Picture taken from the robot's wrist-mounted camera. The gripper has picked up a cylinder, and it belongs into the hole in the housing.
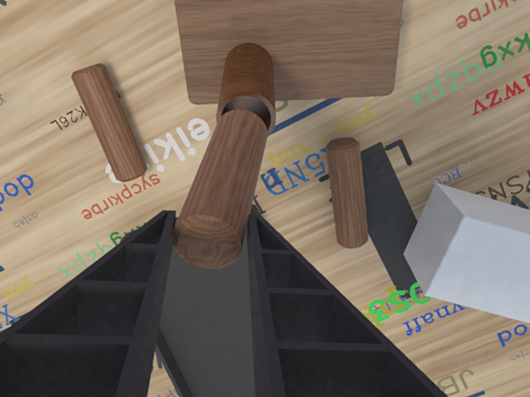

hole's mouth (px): (246, 119)
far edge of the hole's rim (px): (244, 141)
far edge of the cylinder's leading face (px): (241, 148)
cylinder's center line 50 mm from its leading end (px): (214, 217)
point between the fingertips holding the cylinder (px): (211, 222)
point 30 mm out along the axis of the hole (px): (243, 159)
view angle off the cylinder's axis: 30°
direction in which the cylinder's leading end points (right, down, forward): [0.12, -0.59, 0.80]
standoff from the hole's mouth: 14.2 mm
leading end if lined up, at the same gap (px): (245, 136)
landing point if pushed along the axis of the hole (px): (243, 113)
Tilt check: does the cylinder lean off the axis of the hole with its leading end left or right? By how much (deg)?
right, 7°
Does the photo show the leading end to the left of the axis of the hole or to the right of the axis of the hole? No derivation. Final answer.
left
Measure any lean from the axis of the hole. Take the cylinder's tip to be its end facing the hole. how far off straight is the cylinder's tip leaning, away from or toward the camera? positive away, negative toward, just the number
-2°
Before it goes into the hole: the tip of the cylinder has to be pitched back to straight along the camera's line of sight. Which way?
Away from the lens
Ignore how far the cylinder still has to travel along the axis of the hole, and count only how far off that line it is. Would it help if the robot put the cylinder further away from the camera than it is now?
Yes
